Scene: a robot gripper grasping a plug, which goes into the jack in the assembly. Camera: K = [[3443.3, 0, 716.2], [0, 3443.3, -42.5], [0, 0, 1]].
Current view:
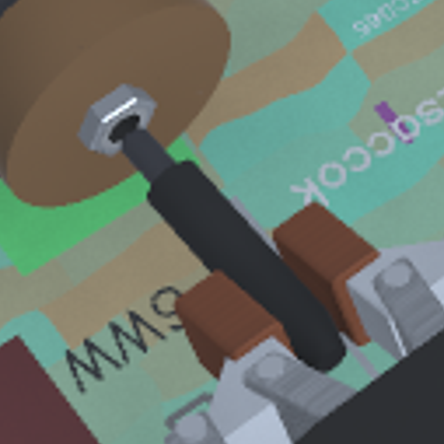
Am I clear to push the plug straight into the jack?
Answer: Yes. It's lined up and straight, so push it straight in.
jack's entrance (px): (124, 128)
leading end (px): (131, 137)
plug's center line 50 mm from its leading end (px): (319, 348)
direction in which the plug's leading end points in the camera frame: [-0.66, -0.64, 0.39]
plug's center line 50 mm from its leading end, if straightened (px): (318, 349)
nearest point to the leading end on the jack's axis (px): (131, 136)
